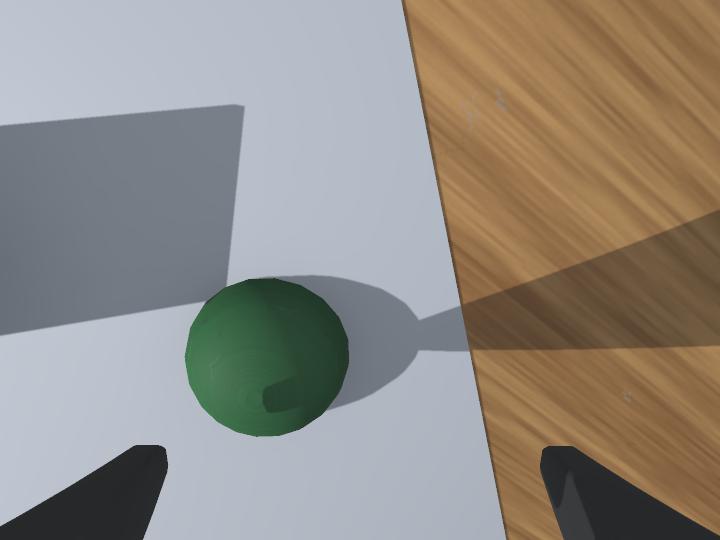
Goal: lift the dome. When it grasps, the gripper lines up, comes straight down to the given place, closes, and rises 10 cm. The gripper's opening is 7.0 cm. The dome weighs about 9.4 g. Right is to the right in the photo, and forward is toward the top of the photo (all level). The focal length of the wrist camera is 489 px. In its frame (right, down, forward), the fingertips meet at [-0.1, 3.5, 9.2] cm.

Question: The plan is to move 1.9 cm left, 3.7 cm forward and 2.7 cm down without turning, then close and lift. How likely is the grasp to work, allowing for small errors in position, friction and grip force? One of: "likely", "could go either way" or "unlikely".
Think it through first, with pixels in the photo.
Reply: Open fingertips: [101, 227] and [428, 229]
Their height above the table: 0.5 cm
Way in: clear.
Between the pads: nothing. They close 1.1 cm to the side of it.
Answer: unlikely
